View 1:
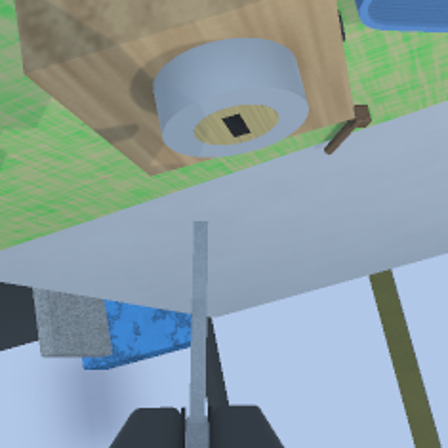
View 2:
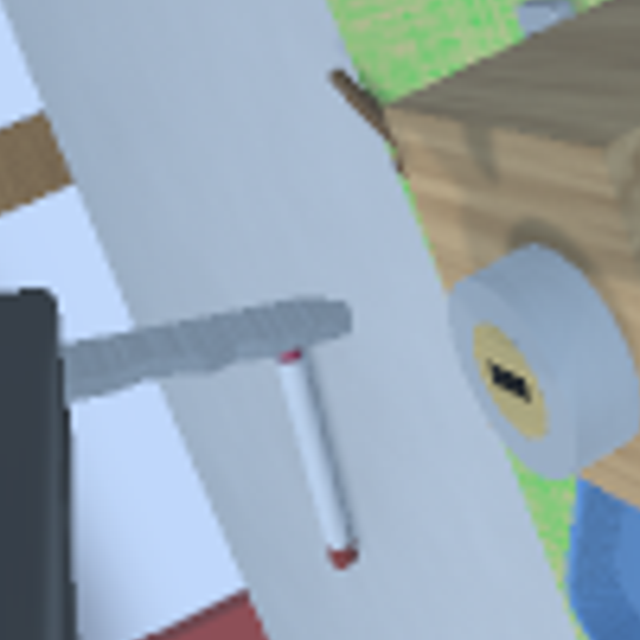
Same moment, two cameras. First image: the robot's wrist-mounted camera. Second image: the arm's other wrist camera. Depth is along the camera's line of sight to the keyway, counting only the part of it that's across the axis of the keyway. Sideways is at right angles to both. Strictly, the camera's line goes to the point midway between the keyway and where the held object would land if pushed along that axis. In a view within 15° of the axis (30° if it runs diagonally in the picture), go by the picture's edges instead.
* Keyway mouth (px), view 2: (509,381)

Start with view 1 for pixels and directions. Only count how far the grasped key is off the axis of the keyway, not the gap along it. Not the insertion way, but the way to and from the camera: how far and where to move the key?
10.6 mm closer to the camera

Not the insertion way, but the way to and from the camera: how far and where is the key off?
10.6 mm too far from the camera
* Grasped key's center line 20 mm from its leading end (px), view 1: (198,346)

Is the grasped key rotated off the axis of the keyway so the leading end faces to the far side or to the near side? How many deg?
Near side, 6°
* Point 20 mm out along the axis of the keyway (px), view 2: (335,473)
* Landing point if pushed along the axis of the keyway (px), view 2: (438,272)

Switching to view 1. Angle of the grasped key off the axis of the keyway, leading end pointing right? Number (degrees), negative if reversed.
13
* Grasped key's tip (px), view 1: (200,222)
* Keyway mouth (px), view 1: (236,125)
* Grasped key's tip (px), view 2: (348,317)

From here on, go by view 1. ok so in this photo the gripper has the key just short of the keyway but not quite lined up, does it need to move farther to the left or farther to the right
farther to the right

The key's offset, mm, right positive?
-8.7 mm
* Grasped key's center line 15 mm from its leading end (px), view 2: (205,347)
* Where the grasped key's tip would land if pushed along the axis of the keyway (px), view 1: (188,162)
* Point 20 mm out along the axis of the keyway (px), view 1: (264,249)

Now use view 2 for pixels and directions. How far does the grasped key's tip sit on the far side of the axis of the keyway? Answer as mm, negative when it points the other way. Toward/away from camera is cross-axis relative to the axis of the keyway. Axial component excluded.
3.5

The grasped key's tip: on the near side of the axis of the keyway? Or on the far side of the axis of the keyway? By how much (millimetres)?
Far side, 3.5 mm
